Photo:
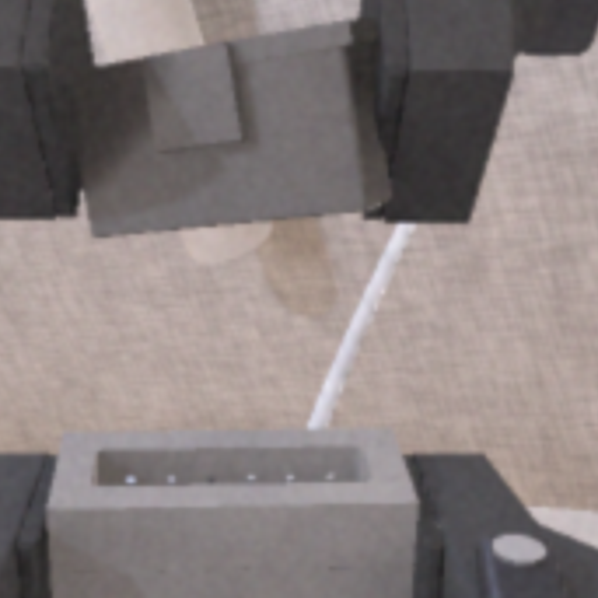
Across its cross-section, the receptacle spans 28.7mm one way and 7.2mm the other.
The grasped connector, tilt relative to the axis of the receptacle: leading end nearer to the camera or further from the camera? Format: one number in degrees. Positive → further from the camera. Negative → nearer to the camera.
-11
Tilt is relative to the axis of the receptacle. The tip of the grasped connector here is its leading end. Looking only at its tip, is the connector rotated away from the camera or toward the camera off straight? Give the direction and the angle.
Toward the camera, 11°
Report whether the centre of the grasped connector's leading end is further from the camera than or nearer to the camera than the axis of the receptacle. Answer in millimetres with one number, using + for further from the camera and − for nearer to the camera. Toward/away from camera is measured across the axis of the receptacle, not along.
-5.4
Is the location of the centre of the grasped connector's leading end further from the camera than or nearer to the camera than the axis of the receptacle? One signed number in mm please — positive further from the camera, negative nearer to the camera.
-5.4
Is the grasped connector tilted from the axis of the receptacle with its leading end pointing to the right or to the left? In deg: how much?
right, 10°
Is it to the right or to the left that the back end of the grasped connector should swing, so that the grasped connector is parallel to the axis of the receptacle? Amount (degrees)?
right, 10°
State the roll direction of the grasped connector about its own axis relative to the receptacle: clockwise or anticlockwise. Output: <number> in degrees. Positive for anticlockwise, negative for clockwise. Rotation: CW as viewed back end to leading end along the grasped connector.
-28
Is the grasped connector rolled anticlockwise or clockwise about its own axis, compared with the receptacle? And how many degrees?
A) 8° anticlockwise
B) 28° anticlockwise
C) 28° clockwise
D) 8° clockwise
C
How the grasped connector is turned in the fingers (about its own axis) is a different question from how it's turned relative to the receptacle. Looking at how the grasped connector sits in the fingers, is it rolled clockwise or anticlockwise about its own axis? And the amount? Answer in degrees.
clockwise, 25°
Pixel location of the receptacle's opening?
(231, 465)
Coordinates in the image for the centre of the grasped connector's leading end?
(236, 219)
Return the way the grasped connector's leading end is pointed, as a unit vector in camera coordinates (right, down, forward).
[0.16, 0.98, 0.13]
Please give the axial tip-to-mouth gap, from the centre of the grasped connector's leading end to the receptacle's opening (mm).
28.9 mm
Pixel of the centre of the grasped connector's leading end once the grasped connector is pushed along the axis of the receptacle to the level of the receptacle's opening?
(234, 494)
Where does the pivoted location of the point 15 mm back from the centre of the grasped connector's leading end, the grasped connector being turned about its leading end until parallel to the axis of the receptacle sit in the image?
(236, 56)
